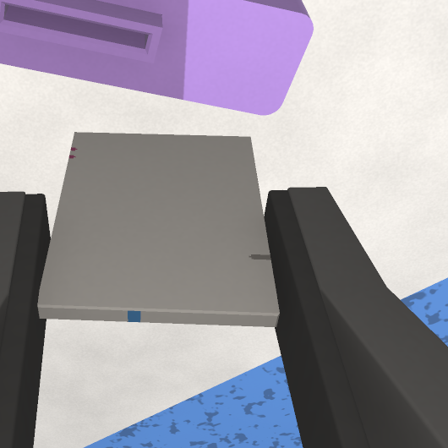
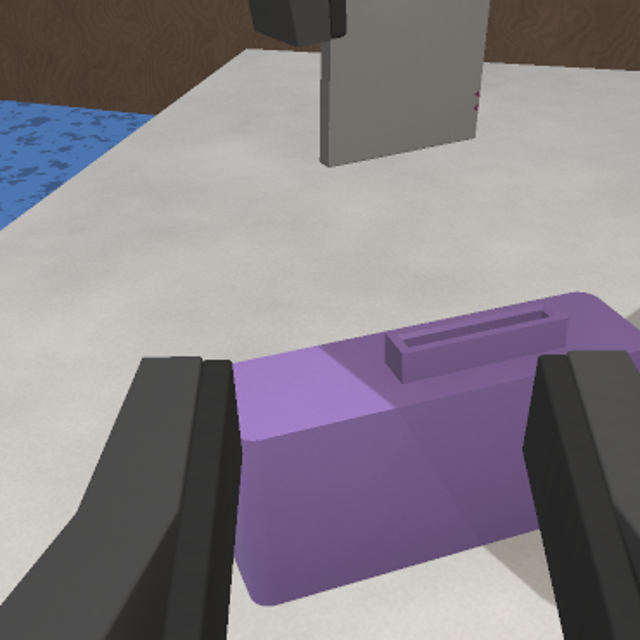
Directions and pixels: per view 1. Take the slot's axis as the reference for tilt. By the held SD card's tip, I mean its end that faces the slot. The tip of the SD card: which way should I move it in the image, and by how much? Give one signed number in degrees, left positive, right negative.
3°

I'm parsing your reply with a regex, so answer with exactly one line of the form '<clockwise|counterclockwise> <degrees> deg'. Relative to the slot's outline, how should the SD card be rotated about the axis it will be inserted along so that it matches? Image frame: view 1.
clockwise 12 deg

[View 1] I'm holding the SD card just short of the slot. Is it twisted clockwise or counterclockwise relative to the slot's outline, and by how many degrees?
Counterclockwise, 12 degrees.

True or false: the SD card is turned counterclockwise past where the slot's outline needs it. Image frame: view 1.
True

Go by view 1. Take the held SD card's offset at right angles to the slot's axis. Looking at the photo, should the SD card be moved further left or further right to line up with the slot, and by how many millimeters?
Further left, 14.0 mm

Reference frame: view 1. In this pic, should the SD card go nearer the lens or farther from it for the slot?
Nearer

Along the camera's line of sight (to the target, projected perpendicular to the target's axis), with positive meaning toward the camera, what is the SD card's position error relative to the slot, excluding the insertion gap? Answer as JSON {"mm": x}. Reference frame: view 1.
{"mm": -1.4}
